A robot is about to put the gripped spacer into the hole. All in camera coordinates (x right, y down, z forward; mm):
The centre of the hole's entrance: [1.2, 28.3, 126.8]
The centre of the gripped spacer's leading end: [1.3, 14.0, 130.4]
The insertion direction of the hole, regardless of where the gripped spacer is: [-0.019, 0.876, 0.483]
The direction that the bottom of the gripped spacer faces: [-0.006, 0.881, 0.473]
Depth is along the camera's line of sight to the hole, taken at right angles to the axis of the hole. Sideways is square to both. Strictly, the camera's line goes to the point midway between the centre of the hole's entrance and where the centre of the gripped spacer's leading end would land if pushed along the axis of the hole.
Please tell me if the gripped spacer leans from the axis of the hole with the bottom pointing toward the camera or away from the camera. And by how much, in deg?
toward, 0.6°
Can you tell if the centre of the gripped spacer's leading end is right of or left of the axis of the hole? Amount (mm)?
0 mm
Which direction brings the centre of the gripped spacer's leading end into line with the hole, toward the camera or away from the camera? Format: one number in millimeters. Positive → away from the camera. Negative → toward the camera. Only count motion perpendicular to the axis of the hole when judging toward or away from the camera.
-10
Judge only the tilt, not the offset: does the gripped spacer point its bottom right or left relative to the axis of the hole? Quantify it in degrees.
right, 0.7°
